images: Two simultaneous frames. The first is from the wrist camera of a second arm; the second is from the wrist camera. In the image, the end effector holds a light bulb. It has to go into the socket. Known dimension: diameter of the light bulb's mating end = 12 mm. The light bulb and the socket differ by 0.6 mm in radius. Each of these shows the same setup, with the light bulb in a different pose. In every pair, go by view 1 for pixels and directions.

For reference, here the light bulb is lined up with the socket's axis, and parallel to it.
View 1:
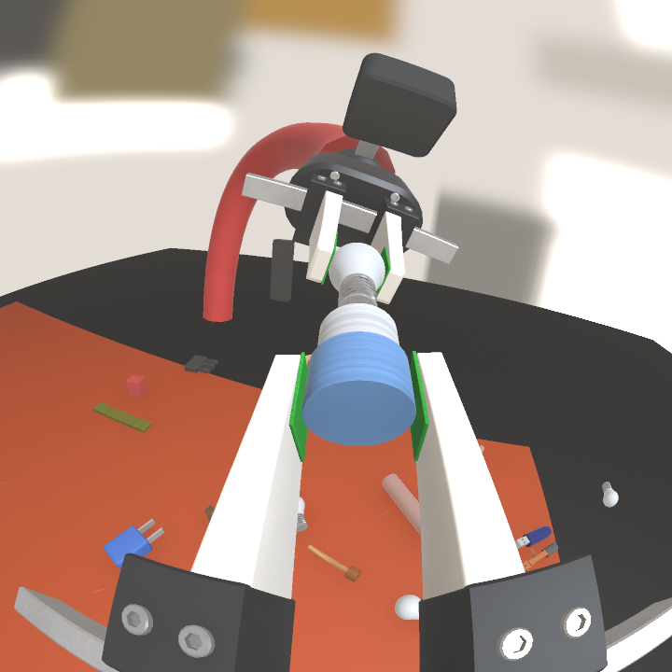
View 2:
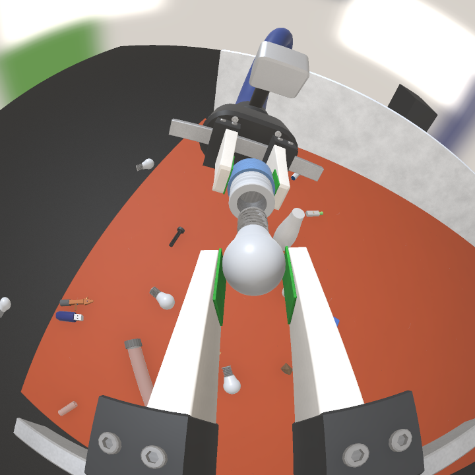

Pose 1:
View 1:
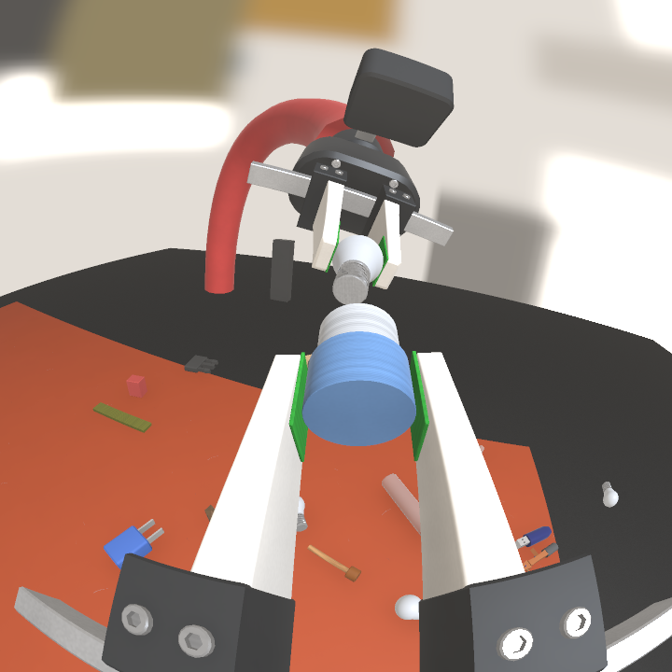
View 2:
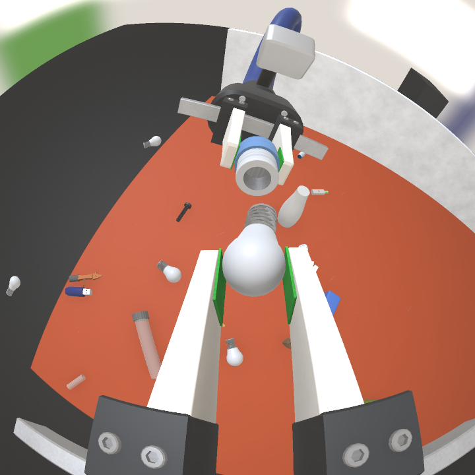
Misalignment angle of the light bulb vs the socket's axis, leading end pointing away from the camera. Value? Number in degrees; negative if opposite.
-2
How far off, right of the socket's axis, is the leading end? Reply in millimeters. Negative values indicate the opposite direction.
-2.5
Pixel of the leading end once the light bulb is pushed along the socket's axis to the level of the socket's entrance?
(348, 338)
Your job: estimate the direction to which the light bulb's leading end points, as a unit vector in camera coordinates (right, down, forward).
[-0.16, 0.61, -0.78]
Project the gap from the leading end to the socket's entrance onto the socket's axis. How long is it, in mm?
23.7 mm

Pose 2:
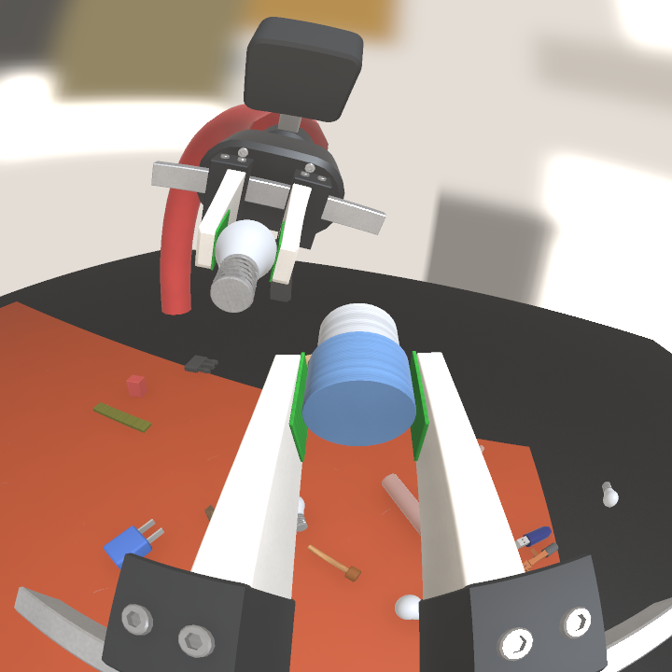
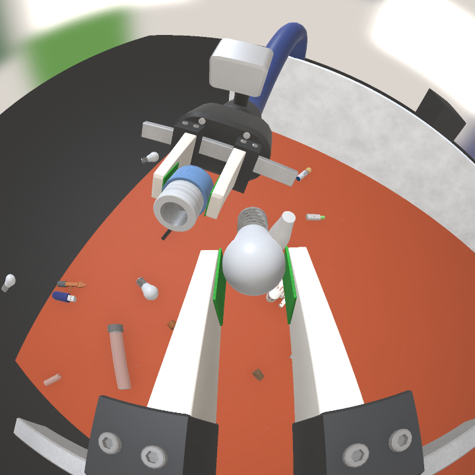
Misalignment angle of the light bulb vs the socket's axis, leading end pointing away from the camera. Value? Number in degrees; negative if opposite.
2
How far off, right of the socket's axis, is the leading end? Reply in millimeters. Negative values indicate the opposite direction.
-34.8
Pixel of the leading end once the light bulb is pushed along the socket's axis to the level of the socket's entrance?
(230, 298)
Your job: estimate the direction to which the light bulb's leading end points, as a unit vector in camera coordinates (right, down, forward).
[0.07, 0.69, -0.72]
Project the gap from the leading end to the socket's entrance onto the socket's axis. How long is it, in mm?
0.9 mm

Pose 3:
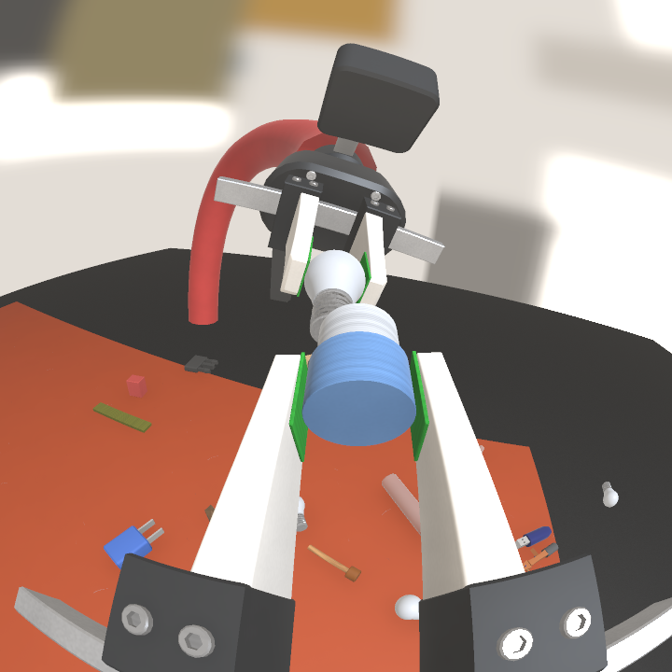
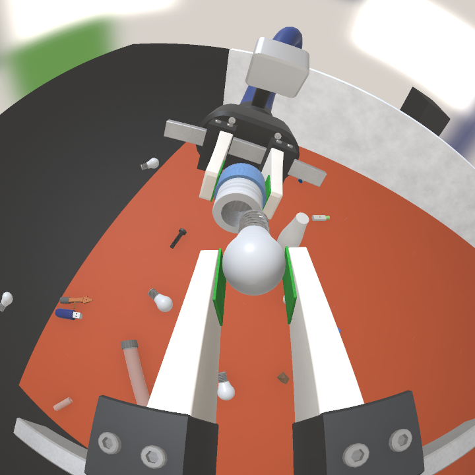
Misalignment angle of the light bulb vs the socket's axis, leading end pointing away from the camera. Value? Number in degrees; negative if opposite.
4
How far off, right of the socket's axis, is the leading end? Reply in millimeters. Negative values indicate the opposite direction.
-7.3
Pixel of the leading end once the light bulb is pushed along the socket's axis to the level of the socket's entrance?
(330, 335)
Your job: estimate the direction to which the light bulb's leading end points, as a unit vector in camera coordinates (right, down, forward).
[-0.04, 0.69, -0.72]
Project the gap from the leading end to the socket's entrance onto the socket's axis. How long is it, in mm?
1.1 mm

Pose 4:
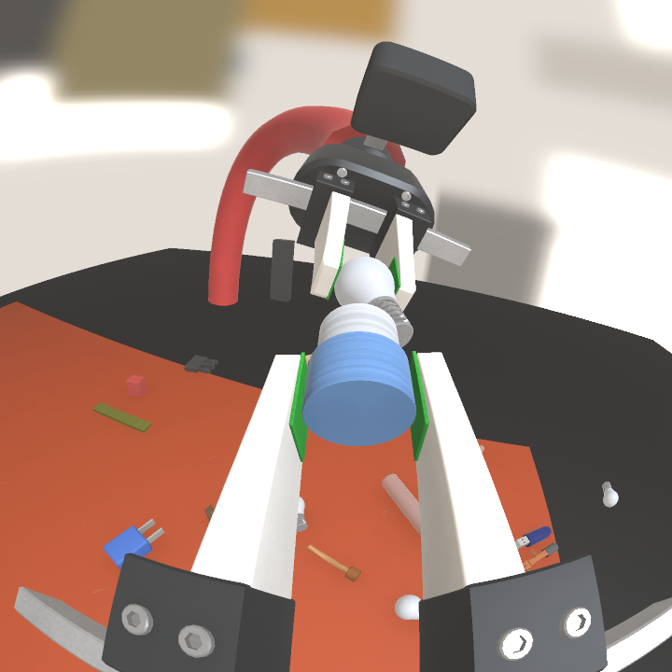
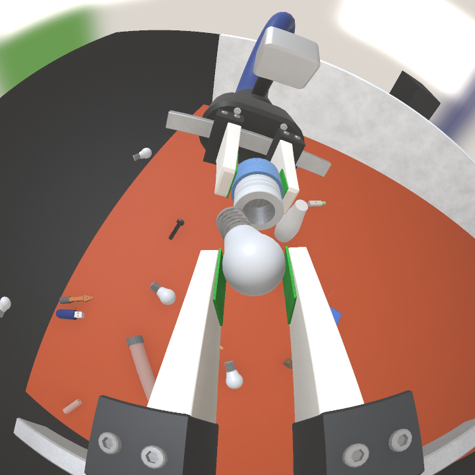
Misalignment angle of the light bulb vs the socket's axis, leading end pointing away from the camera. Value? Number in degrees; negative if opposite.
10
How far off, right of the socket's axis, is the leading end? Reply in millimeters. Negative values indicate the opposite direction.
10.1
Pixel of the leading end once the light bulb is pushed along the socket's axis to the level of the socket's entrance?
(396, 346)
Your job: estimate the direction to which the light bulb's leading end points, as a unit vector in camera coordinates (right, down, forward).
[0.30, 0.69, -0.66]
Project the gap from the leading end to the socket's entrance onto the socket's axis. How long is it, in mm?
3.1 mm
